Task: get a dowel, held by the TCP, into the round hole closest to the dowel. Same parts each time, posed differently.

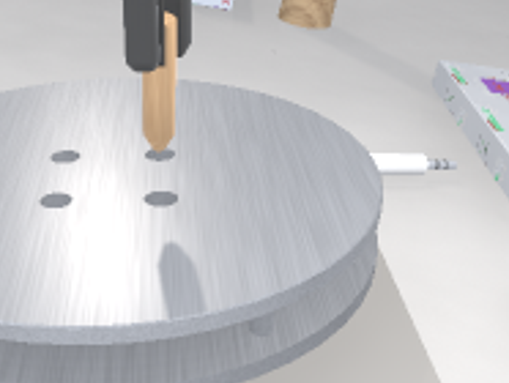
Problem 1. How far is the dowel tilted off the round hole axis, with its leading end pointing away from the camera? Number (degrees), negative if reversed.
11.6
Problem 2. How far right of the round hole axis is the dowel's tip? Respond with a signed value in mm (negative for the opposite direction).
-0.2
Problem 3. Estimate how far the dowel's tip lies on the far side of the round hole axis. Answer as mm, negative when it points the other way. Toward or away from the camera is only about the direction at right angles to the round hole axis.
-0.1
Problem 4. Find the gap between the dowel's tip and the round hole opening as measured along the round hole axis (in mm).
13.4 mm

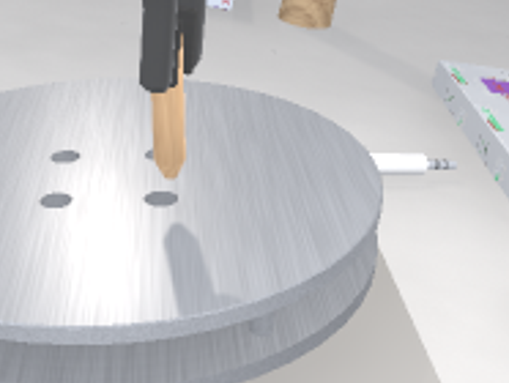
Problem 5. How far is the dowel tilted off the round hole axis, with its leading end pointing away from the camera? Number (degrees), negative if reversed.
-5.3
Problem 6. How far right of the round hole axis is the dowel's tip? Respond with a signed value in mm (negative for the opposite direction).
2.3
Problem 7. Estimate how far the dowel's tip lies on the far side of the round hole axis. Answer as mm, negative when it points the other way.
-2.5
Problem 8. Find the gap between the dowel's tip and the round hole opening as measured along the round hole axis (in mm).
7.0 mm

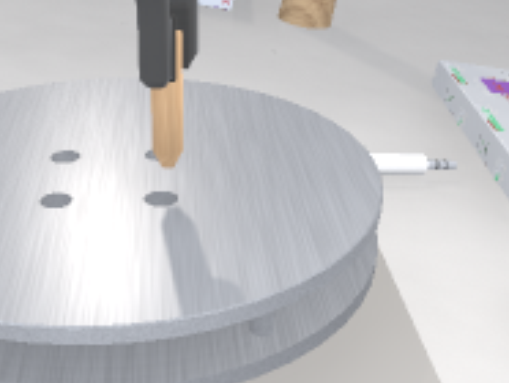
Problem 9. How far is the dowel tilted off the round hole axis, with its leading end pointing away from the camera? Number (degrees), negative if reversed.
0.0
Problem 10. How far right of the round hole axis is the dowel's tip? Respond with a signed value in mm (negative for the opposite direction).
1.9
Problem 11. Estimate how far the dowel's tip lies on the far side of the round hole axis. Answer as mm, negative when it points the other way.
4.6
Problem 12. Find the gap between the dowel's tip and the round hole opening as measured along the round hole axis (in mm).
6.4 mm

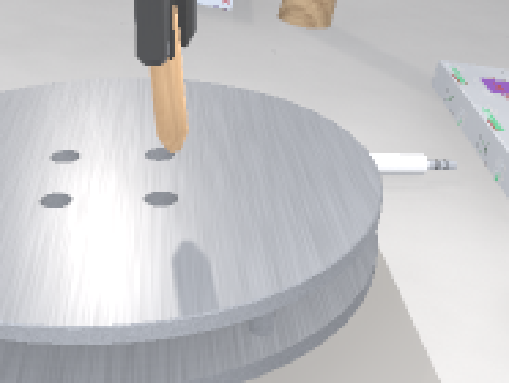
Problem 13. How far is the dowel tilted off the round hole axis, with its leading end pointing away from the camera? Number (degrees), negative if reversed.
-3.3
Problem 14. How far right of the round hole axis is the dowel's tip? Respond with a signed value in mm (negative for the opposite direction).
3.3
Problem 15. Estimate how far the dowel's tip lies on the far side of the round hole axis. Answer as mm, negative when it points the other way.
-0.7
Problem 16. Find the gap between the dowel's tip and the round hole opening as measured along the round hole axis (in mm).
12.9 mm

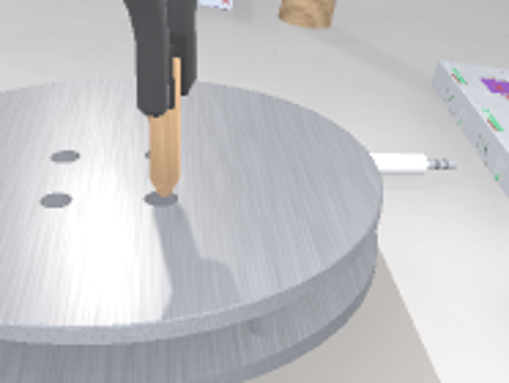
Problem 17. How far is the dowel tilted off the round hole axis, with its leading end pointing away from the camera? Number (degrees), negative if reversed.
-2.5
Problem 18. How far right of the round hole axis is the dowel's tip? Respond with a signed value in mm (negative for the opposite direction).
0.9
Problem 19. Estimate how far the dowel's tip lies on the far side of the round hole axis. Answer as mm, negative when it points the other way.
1.1
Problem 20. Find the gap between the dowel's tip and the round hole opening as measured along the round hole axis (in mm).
0.7 mm

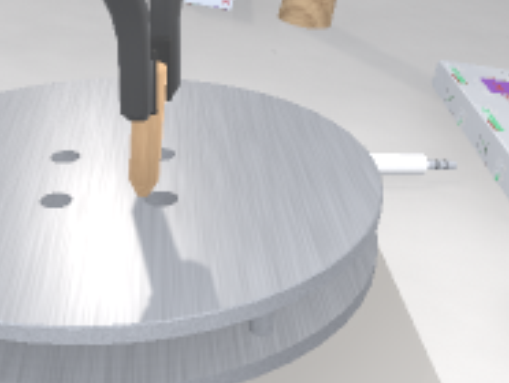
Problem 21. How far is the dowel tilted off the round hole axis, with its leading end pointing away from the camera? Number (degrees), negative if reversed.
3.0
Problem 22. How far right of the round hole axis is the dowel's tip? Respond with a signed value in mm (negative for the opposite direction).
-4.3
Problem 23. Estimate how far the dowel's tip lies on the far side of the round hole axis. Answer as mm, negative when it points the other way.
2.1
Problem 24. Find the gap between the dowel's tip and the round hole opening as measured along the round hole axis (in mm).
0.3 mm
